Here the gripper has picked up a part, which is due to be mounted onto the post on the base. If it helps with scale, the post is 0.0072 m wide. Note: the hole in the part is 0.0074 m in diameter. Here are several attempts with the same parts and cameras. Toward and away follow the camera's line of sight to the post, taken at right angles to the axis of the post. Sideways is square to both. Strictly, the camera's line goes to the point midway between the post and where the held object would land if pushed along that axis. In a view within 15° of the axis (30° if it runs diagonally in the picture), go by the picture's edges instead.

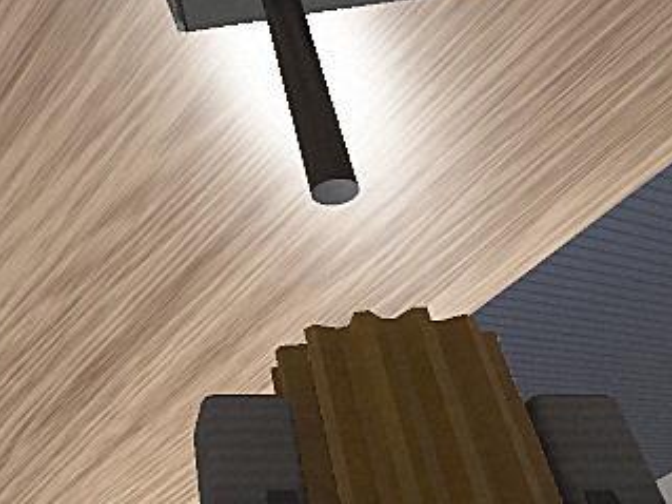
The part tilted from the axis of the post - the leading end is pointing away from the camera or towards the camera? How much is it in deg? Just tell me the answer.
0°
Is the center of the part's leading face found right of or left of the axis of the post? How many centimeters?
0.00 cm
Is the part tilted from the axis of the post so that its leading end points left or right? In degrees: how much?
0°
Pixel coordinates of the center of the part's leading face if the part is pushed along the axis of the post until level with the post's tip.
(335, 192)

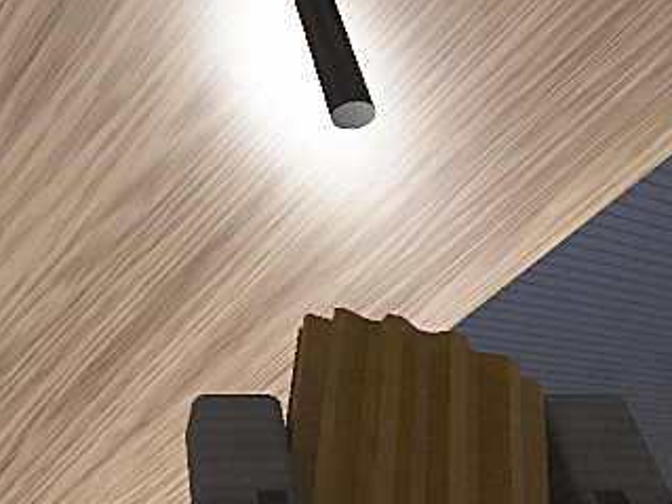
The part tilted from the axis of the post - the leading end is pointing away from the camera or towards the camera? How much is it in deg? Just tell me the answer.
2° towards
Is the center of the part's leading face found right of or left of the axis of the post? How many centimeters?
0.26 cm left
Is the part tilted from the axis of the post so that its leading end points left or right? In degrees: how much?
22° right
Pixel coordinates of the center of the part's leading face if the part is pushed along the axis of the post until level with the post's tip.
(338, 125)

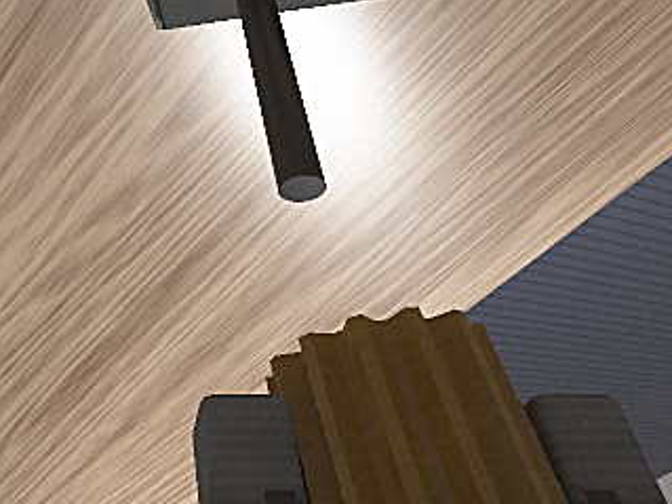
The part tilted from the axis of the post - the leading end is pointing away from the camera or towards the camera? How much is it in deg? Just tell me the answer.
2° towards
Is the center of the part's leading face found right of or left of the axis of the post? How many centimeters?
0.37 cm right
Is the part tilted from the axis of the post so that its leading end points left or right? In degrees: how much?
4° left
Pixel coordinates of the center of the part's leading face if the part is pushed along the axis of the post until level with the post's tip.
(328, 190)

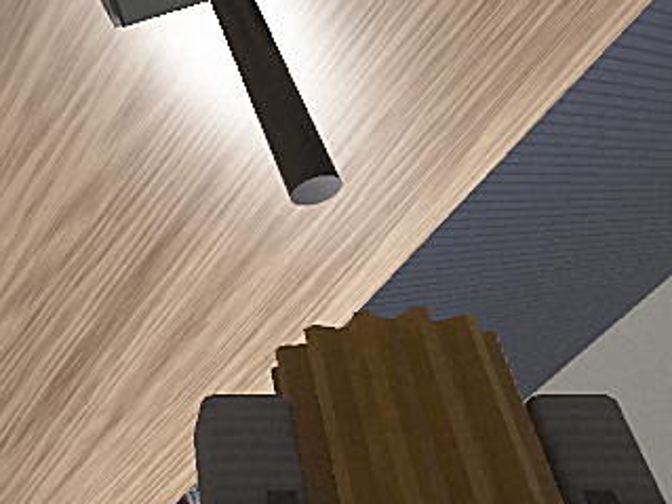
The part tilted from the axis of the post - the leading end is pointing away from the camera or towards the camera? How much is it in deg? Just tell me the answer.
5° away
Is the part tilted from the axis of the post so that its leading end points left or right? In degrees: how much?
9° right
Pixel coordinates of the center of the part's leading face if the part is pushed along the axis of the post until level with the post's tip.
(327, 231)

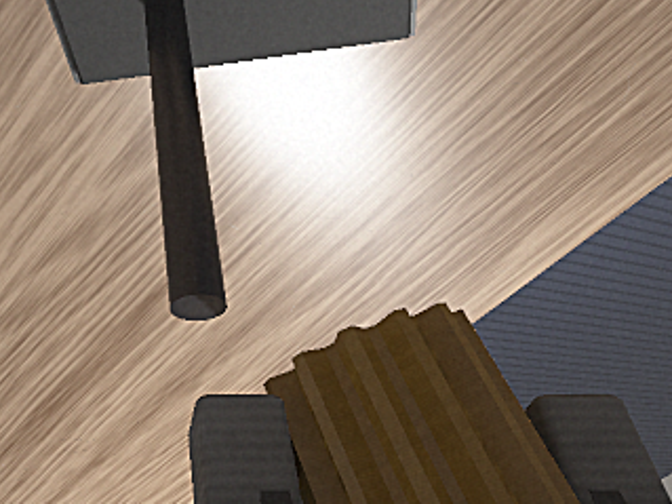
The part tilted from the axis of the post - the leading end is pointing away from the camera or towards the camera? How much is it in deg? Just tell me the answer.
5° towards
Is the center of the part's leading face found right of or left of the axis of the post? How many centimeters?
1.88 cm right
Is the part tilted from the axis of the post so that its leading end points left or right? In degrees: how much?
14° left
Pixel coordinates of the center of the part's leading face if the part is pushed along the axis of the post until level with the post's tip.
(354, 328)

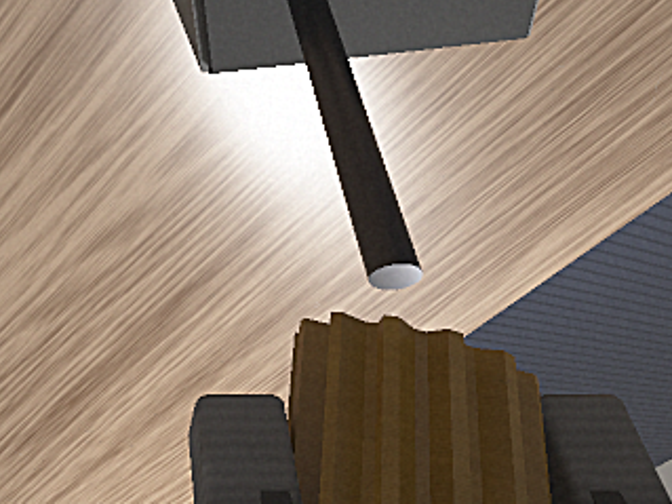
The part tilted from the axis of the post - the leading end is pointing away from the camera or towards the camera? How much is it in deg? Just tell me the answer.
2° towards
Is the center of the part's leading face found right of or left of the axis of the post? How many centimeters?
0.14 cm left
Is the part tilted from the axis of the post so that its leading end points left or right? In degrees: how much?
18° right
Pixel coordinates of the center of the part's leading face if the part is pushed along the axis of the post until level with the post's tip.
(384, 278)

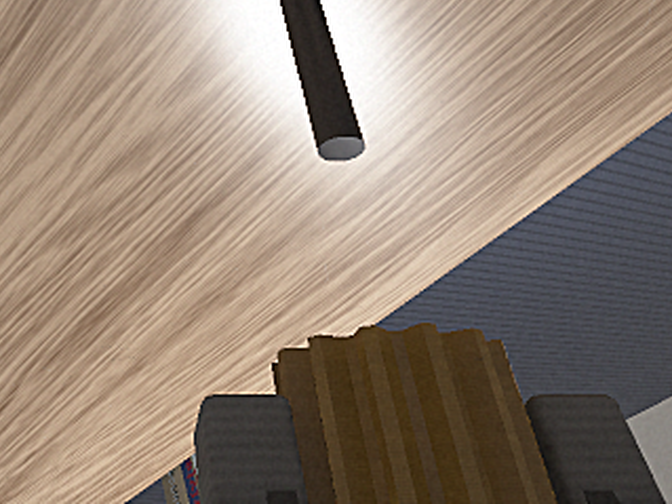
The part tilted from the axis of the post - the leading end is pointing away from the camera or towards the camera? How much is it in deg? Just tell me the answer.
4° towards
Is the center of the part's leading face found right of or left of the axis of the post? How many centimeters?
0.18 cm left
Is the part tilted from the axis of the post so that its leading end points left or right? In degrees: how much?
2° right
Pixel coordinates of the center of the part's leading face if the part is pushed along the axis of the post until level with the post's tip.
(329, 151)

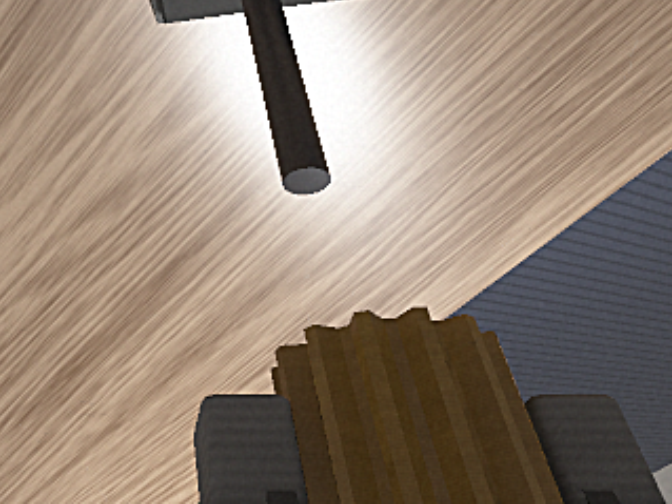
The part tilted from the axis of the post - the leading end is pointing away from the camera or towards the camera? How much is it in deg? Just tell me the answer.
0°
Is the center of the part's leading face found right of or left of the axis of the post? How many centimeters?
0.36 cm right
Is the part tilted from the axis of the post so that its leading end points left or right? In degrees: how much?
0°
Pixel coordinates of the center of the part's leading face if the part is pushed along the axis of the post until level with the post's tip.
(334, 188)
